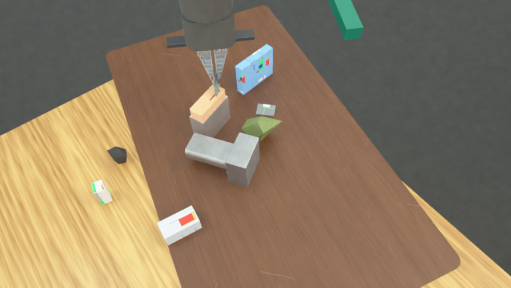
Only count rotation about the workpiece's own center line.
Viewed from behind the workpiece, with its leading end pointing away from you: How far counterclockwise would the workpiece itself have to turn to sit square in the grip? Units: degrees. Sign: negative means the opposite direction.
17
